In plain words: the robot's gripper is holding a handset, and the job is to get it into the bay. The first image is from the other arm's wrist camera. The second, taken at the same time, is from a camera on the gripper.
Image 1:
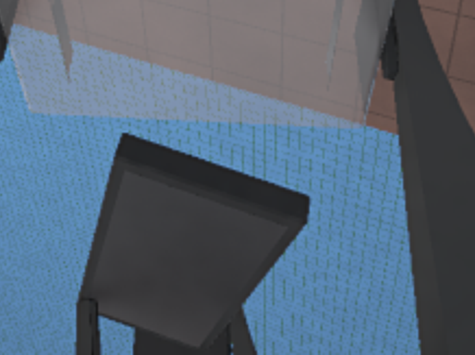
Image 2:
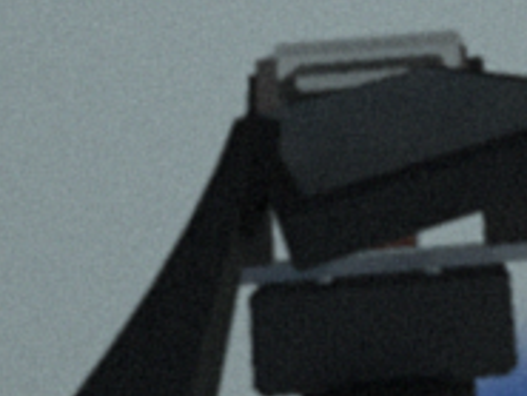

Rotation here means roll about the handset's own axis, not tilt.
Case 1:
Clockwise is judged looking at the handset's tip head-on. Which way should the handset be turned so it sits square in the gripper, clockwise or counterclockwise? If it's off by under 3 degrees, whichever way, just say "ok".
counterclockwise
